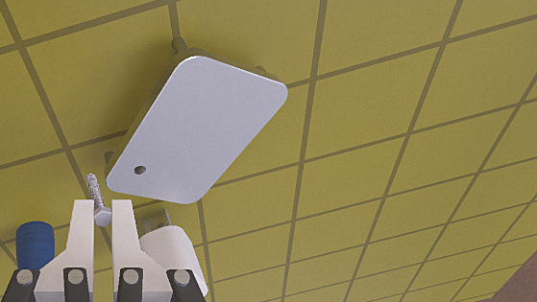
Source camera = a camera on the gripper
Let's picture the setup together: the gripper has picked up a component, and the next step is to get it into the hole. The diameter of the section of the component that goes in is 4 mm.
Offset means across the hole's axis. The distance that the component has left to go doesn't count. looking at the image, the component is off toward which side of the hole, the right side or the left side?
the left side
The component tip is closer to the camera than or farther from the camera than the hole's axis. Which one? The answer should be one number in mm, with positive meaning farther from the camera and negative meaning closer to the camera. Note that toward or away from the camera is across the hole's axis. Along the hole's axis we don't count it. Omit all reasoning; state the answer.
-10.0
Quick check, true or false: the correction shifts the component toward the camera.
False
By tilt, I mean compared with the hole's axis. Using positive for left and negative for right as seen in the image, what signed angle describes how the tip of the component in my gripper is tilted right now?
5°
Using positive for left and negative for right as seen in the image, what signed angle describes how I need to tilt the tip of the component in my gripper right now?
-5°
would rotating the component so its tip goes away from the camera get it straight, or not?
no
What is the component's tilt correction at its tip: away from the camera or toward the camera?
The tip needs 18° toward the camera.
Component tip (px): (90, 177)
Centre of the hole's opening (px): (139, 170)
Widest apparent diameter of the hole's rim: 13 px
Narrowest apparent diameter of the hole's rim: 8 px
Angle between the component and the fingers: 23 deg
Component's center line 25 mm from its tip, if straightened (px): (99, 228)
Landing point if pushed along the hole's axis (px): (88, 165)
